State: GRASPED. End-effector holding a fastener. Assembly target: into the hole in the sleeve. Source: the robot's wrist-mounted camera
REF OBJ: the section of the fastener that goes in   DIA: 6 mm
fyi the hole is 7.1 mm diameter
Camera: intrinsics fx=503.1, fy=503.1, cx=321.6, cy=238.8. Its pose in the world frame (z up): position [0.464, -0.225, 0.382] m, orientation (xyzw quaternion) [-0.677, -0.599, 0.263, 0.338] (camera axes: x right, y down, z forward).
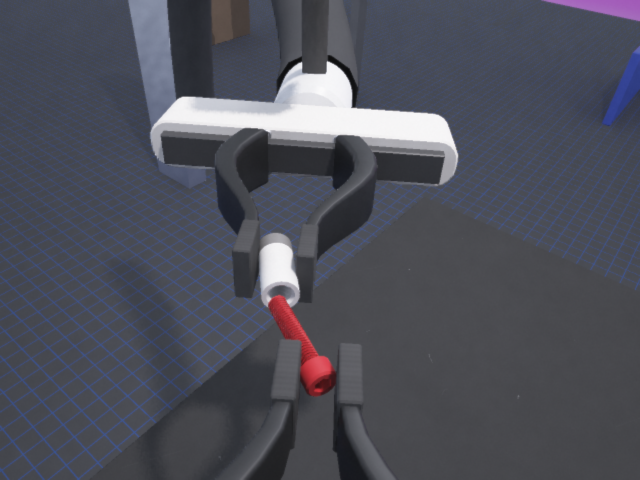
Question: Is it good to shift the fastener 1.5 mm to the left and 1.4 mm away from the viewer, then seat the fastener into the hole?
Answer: No. That move goes the wrong way. Tilt the fastener's back end 17° to the left and 2° toward the viewer, pivoting on its tip. Shift the fastener 1.5 mm to the right and 1.4 mm away from the viewer. Then slide it straight in.

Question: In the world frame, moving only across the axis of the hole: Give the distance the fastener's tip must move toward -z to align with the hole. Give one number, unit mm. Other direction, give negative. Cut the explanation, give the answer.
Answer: 1.3

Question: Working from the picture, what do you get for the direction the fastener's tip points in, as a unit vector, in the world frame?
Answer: [-0.96, -0.29, -0.05]

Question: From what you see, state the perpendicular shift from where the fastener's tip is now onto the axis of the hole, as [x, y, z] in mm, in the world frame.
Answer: [0.1, 1.6, -1.3]
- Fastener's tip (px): (276, 302)
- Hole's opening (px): (280, 296)
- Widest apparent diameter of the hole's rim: 22 px
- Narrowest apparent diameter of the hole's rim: 17 px
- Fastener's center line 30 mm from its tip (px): (317, 375)
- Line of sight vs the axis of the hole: 42°
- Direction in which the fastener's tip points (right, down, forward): [-0.42, -0.55, 0.72]
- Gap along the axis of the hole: 4.4 mm
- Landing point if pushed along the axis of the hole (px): (275, 293)
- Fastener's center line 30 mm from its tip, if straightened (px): (285, 380)
